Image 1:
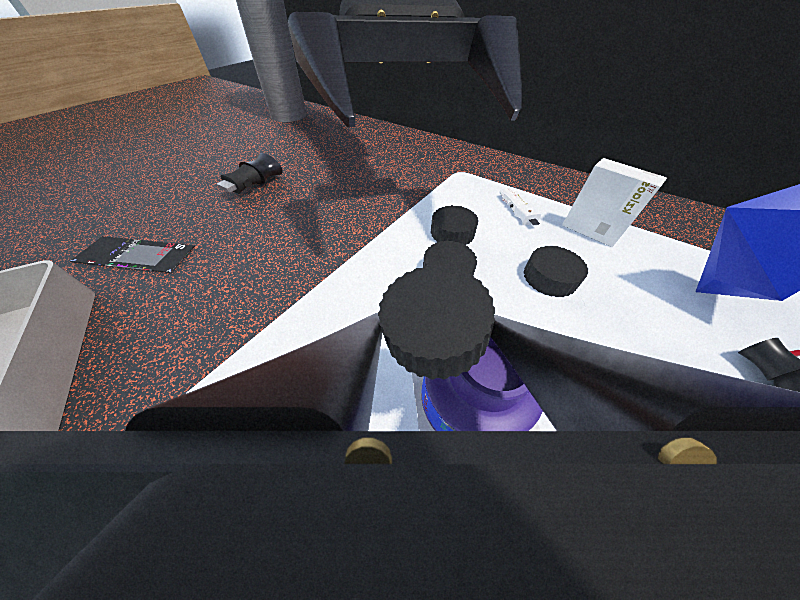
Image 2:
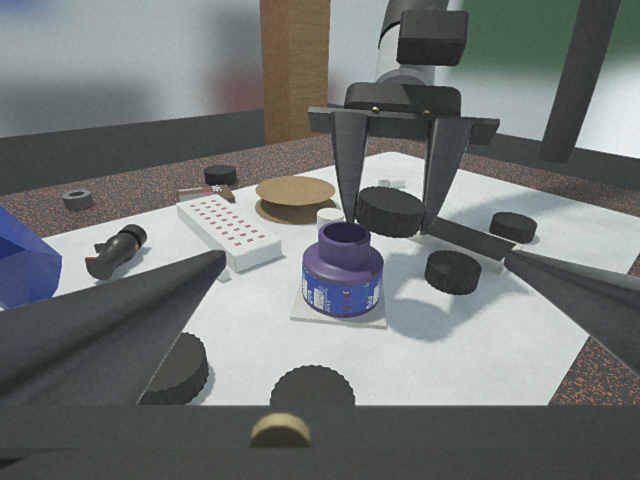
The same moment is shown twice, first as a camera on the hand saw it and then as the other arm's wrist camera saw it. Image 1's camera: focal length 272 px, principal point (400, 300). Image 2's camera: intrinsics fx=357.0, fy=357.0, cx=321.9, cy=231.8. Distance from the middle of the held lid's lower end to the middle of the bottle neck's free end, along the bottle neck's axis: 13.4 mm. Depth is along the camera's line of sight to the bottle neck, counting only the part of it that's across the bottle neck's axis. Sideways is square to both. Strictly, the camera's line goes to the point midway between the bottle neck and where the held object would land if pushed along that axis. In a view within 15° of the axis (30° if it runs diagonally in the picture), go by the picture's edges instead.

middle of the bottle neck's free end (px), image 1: (495, 357)
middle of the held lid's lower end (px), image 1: (435, 330)
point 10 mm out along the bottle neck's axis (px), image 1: (502, 345)
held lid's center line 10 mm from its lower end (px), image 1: (435, 315)
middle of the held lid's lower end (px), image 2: (386, 222)
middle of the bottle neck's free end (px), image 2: (344, 232)
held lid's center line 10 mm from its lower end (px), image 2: (390, 207)
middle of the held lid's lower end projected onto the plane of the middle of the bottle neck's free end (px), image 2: (383, 240)
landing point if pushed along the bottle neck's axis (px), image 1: (432, 346)

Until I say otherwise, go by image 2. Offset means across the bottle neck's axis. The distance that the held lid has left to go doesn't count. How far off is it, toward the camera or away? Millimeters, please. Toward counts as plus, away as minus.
+6.5 mm

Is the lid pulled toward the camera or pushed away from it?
pulled

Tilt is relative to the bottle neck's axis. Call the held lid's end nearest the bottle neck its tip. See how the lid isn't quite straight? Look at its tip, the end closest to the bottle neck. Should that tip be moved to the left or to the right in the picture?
Right

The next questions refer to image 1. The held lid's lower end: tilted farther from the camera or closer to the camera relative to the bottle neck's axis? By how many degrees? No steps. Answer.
4° farther

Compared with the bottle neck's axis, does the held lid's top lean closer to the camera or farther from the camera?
closer
